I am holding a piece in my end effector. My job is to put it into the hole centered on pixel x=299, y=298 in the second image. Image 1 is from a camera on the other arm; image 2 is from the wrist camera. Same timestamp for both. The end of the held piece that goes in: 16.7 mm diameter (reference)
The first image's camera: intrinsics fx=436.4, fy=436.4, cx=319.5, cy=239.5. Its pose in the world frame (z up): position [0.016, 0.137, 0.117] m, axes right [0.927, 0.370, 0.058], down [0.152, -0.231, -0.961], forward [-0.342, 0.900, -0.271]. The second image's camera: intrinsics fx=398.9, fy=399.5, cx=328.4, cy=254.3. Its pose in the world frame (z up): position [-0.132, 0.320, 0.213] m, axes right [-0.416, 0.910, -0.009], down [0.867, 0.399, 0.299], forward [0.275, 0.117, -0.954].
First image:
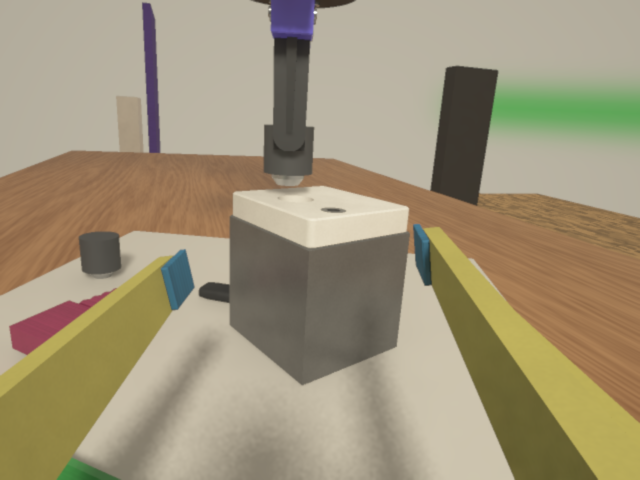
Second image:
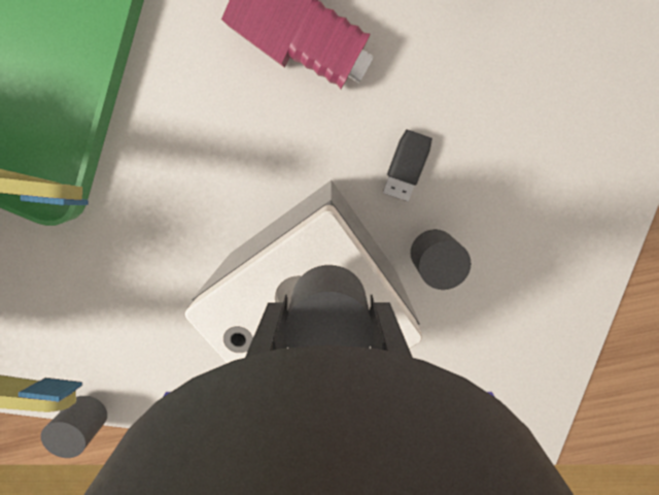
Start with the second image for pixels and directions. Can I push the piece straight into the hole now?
No. Move the piece 10.4 mm to the left and 5.8 mm further from the camera. Then push it straight in.

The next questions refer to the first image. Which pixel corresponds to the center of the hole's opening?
[295, 198]

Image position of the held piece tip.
[287, 184]

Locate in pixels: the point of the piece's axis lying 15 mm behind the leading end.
[288, 154]

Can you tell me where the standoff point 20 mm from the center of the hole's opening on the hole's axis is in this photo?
[297, 158]

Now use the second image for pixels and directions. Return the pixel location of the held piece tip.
[328, 293]

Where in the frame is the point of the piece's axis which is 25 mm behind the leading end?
[328, 326]

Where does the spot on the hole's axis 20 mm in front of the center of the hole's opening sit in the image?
[294, 324]

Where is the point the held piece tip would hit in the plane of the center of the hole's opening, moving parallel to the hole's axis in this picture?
[329, 287]

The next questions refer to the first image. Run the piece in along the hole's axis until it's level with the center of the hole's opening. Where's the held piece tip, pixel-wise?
[287, 194]
